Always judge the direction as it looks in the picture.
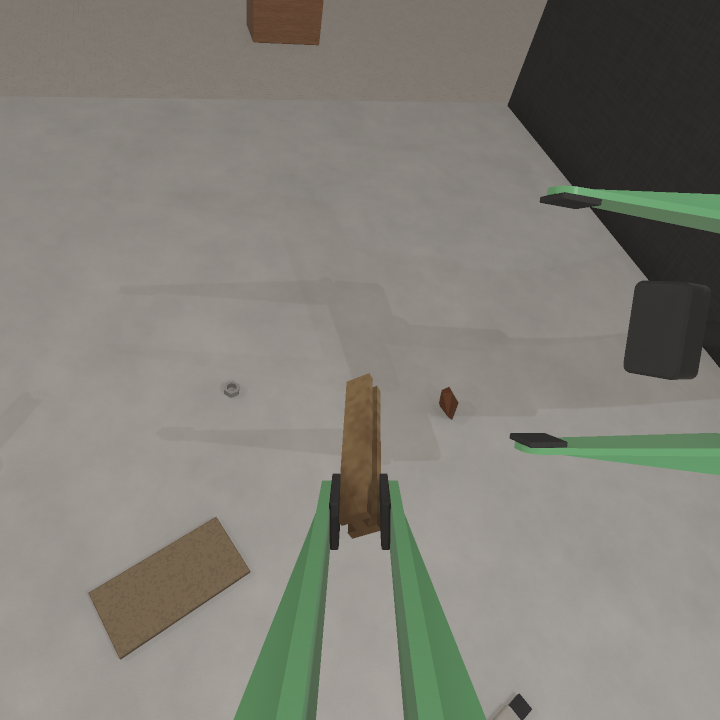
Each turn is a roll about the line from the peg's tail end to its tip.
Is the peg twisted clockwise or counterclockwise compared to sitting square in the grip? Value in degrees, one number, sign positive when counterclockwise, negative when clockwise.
26.4

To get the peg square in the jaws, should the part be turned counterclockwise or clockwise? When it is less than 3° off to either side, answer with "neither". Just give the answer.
Clockwise
